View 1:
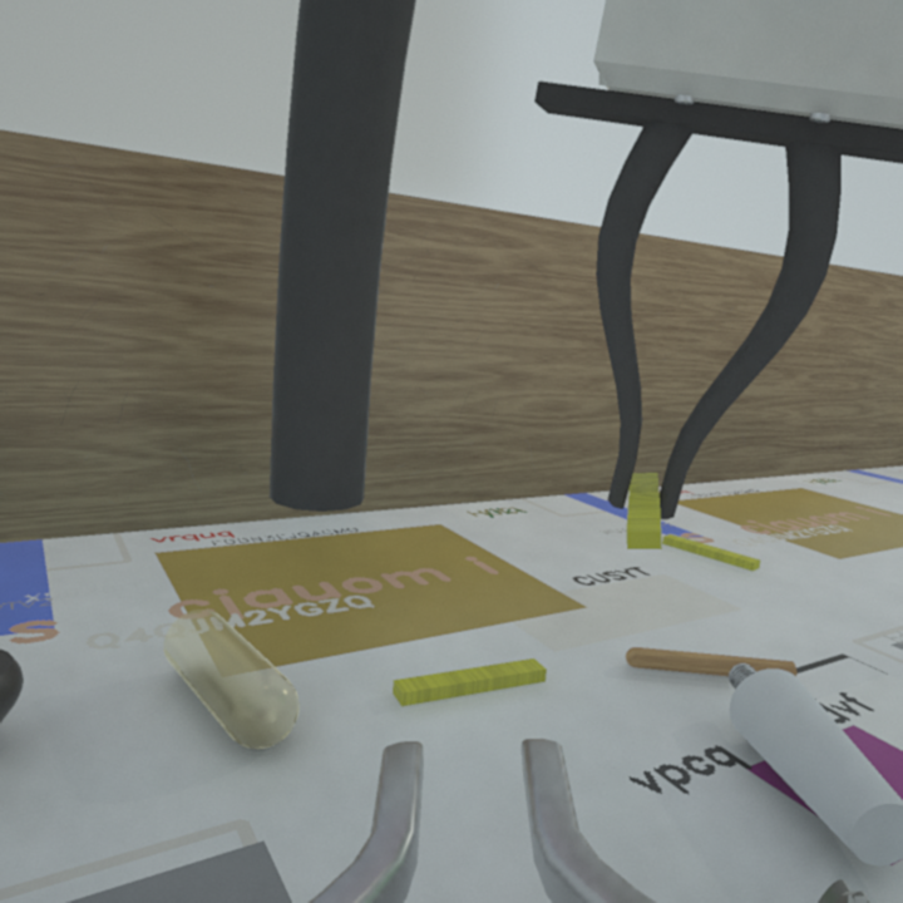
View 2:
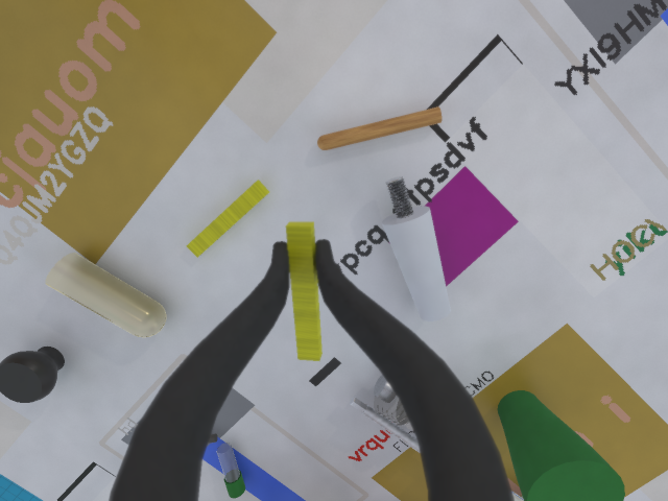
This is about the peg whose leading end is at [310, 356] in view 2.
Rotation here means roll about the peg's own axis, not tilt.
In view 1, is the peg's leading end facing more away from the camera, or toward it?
toward
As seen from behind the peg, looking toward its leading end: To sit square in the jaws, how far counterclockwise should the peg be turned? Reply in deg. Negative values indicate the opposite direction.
15
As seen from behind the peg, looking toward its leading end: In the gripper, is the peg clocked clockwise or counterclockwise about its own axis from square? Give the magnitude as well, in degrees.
clockwise, 15 degrees
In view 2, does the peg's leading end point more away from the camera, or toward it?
away
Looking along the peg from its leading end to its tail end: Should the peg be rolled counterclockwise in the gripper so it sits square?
no
